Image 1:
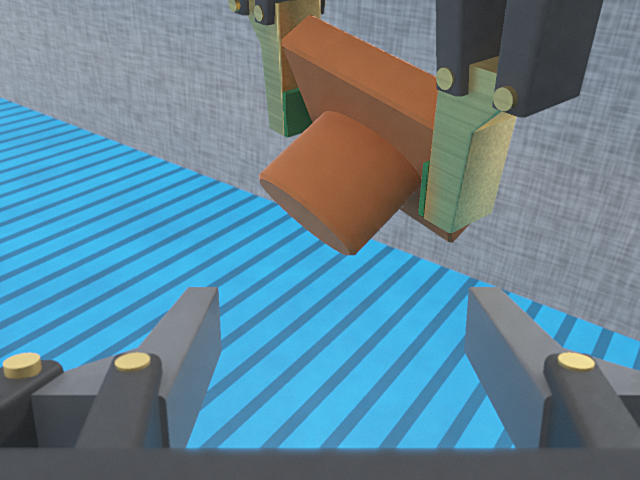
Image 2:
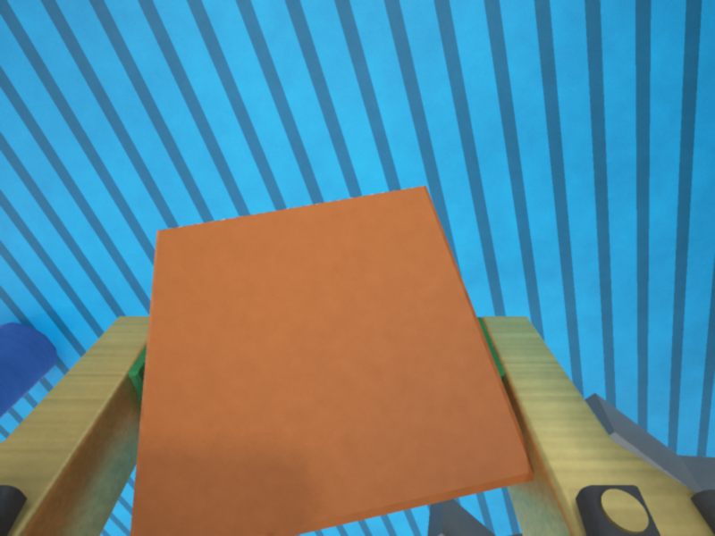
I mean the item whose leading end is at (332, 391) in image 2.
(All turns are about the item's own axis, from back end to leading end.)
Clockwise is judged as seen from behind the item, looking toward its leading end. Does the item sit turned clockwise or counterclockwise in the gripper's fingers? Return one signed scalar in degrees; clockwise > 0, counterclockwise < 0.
-11
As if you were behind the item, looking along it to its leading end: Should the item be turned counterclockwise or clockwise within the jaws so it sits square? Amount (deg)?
clockwise, 11°
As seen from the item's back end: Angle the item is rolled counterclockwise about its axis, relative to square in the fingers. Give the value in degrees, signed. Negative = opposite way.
11
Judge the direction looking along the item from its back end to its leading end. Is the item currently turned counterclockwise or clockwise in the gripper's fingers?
counterclockwise
